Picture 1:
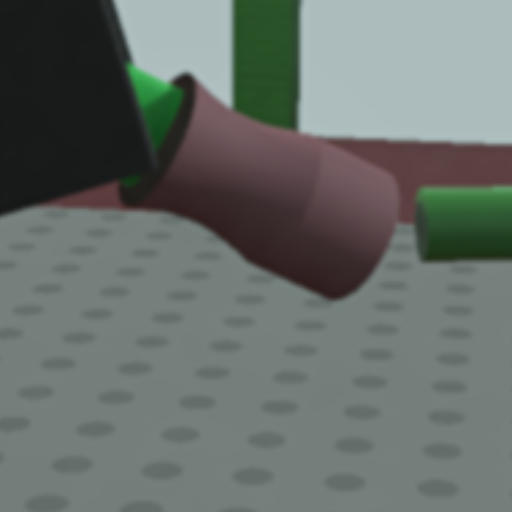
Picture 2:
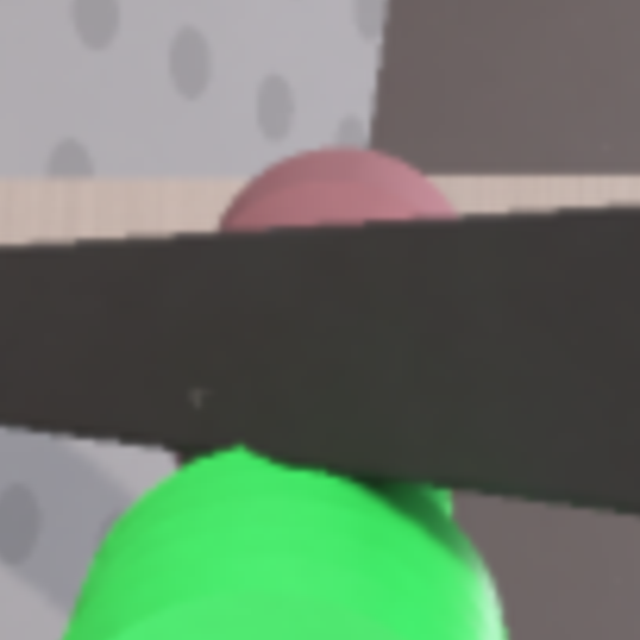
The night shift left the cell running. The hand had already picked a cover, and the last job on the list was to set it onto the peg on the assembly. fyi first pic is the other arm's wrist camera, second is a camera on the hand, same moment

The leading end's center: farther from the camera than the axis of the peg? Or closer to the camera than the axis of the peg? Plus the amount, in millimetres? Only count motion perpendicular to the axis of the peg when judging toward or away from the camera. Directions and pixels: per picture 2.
Farther, 1 mm
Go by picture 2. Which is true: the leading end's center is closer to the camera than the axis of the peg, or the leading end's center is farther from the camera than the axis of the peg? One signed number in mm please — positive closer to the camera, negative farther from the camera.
-1
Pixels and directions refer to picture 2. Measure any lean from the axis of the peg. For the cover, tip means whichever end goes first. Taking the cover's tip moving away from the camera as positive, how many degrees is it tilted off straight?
29°
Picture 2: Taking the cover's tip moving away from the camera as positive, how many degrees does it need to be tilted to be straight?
-29°
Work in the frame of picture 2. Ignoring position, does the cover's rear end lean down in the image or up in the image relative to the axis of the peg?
Down
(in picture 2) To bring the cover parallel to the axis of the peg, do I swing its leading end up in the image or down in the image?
Down
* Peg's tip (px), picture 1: (421, 225)
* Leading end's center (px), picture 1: (359, 236)
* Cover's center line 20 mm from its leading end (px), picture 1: (183, 151)
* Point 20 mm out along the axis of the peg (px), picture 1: (211, 228)
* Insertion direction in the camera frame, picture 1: [0.99, -0.01, 0.12]
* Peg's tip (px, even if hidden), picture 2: (422, 313)
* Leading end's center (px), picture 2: (340, 277)
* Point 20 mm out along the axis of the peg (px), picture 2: (206, 322)
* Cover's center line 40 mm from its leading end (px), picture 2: (303, 541)
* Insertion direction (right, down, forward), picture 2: [0.60, 0.02, 0.80]
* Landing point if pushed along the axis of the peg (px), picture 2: (396, 276)
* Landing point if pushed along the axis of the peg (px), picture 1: (417, 235)
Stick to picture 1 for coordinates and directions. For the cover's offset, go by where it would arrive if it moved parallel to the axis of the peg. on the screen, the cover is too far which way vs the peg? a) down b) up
a
